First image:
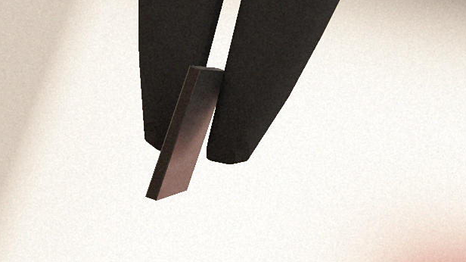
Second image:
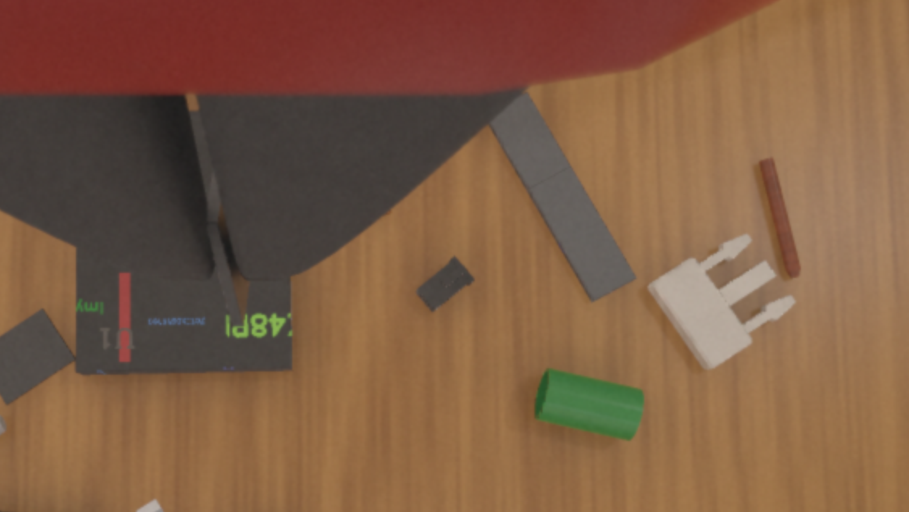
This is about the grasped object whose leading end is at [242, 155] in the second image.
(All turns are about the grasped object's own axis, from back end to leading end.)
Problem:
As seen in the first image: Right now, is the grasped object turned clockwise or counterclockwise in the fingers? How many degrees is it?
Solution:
8° clockwise

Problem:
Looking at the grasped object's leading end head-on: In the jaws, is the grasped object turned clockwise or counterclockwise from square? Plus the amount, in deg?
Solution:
8° clockwise

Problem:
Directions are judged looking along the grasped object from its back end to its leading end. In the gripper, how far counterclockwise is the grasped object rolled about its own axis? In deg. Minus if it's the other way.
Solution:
8

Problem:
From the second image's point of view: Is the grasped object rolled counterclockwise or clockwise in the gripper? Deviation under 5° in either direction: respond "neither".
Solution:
Counterclockwise
